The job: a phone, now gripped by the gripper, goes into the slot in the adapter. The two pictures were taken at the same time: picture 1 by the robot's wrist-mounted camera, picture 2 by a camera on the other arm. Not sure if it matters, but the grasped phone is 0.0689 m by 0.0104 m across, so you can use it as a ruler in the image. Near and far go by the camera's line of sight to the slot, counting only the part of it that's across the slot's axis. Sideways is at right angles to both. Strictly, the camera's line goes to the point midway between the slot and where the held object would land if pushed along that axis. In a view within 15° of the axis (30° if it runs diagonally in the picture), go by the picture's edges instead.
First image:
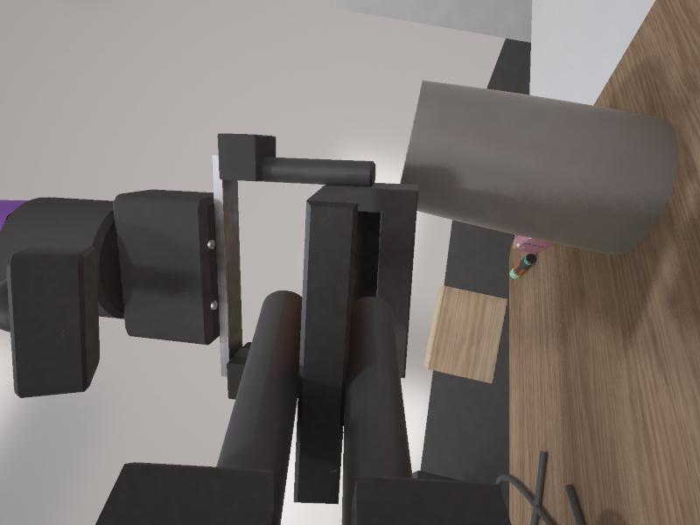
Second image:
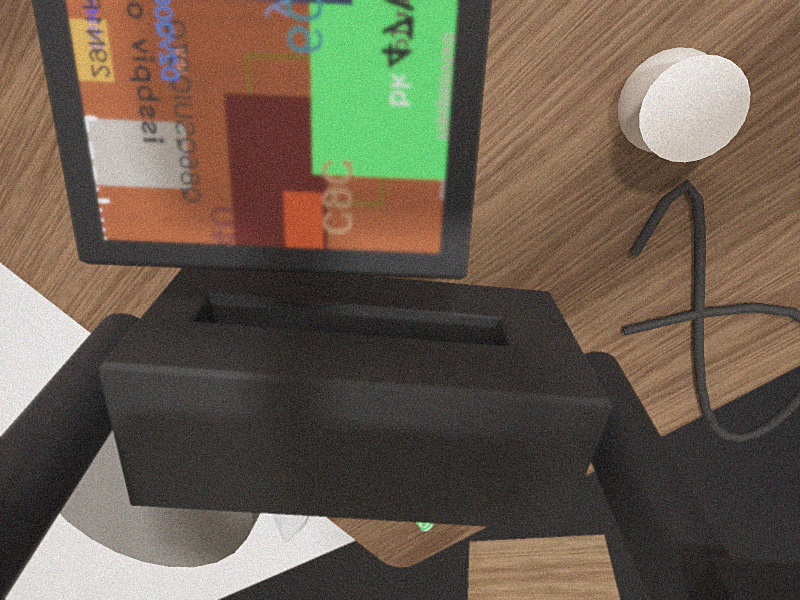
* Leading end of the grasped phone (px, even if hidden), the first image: (331, 261)
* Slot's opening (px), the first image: (365, 280)
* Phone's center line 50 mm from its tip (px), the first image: (329, 288)
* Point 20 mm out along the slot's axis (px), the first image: (360, 293)
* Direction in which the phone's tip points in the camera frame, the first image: [-0.03, -0.20, 0.98]
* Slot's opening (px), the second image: (355, 318)
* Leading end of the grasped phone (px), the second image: (280, 265)
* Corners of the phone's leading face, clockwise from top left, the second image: (88, 264), (113, 252), (456, 266), (460, 279)
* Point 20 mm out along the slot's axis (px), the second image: (361, 239)
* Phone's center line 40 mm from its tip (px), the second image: (270, 26)
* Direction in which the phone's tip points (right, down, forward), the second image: [-0.04, 0.94, 0.34]
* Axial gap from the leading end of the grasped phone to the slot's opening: 19 mm
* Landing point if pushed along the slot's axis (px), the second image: (281, 349)
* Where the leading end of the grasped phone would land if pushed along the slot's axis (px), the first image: (338, 251)
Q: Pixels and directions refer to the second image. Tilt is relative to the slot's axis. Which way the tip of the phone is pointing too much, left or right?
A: It points too much to the right.
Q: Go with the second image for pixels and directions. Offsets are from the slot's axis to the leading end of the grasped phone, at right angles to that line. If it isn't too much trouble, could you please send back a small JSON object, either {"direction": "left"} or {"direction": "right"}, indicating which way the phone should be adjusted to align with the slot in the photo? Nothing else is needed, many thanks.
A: {"direction": "right"}
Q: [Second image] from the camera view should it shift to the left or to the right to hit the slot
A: to the right
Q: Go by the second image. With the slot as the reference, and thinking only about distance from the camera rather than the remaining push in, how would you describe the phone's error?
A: Closer to the camera than the target
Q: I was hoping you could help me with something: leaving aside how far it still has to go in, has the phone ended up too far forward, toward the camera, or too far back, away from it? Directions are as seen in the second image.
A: forward
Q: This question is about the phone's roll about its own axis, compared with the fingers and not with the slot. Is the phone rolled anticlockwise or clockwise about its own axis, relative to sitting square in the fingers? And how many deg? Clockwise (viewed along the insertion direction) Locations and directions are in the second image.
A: Anticlockwise, 1°
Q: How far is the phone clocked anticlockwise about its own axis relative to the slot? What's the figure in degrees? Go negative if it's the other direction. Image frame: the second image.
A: -2
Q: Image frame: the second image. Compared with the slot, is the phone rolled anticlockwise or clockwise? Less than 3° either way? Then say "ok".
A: ok
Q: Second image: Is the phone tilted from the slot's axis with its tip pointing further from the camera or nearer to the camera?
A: Nearer
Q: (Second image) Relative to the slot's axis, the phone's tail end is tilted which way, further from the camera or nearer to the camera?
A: Further
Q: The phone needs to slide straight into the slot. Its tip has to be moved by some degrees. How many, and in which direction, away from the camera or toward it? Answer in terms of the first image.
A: 7 degrees, toward the camera.
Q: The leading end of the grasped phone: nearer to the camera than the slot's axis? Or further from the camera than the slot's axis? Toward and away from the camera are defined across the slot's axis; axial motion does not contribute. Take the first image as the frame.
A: Nearer
